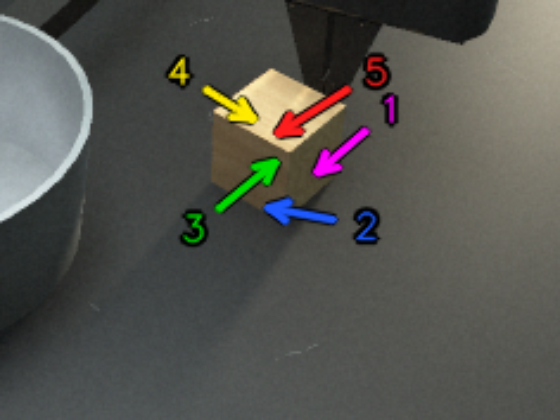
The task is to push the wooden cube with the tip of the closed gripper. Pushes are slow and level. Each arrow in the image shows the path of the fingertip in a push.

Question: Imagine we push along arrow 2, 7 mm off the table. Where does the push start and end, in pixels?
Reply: From [333, 219] to [268, 207]

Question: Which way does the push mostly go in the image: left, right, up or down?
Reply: left

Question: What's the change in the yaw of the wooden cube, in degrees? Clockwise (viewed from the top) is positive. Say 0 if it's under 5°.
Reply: 35
